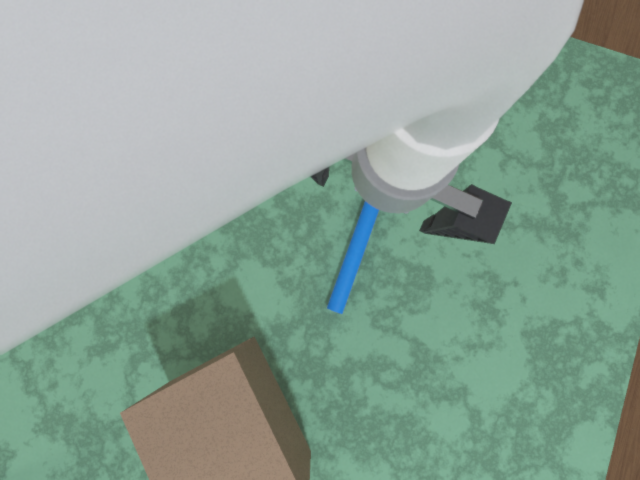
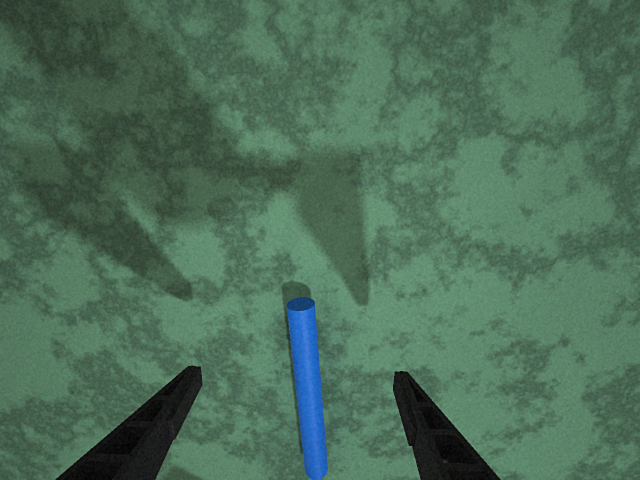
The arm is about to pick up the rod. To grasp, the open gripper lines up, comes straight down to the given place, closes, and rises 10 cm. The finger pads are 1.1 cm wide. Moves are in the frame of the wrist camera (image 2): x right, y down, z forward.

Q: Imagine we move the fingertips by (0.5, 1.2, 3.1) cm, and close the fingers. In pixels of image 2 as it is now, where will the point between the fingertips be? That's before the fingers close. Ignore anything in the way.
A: (310, 374)

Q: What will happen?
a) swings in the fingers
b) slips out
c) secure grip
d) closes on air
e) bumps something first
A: b

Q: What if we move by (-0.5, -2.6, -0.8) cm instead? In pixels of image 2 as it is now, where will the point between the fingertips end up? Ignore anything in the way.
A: (286, 329)
